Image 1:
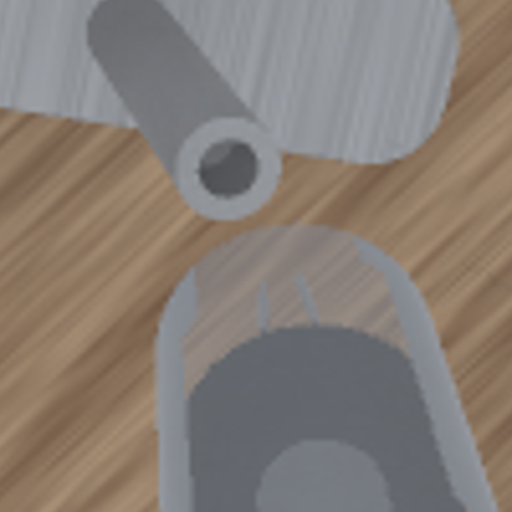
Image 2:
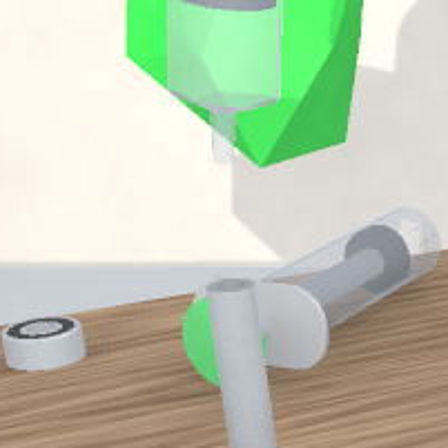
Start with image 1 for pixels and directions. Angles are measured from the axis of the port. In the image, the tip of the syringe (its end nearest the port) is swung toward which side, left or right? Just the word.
right
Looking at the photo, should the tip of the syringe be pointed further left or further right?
It should be pointed further left.
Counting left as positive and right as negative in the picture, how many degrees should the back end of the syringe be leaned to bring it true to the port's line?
-10°
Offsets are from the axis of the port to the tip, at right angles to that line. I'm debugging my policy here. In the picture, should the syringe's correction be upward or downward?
Upward
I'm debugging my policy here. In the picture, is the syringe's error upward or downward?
Downward
